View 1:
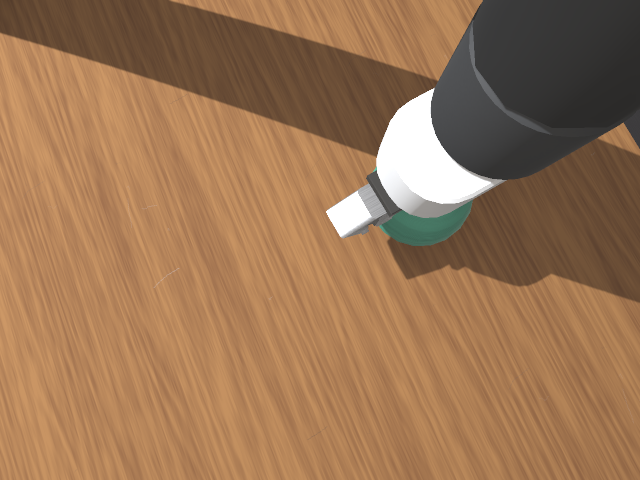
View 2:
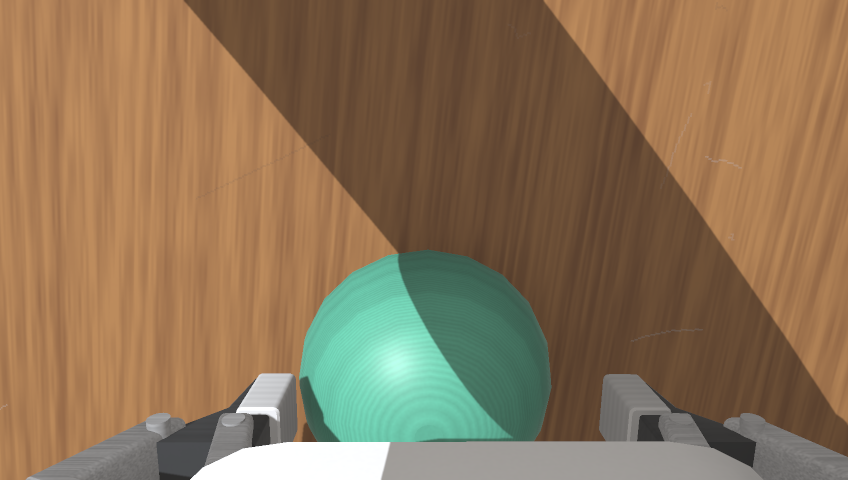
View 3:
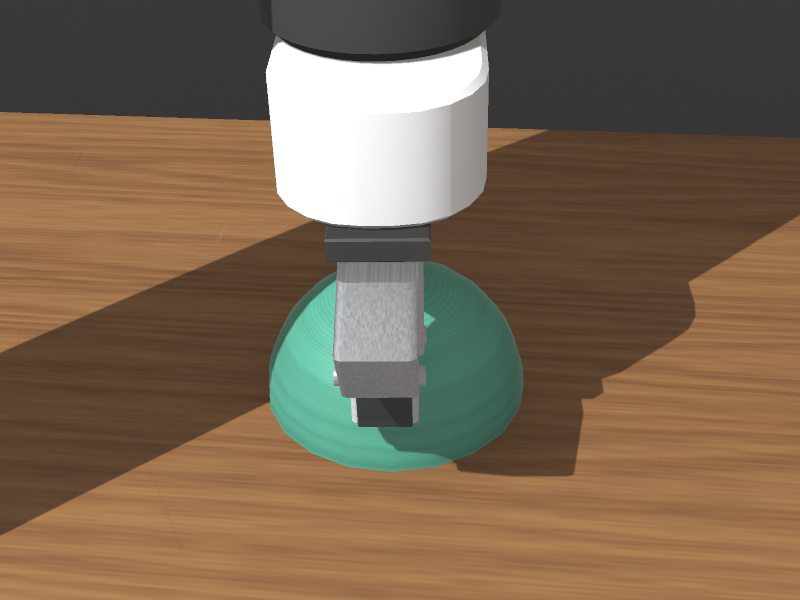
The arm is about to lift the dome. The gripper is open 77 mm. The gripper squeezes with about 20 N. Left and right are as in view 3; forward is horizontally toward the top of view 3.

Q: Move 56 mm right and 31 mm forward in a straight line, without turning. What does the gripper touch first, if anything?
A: The dome
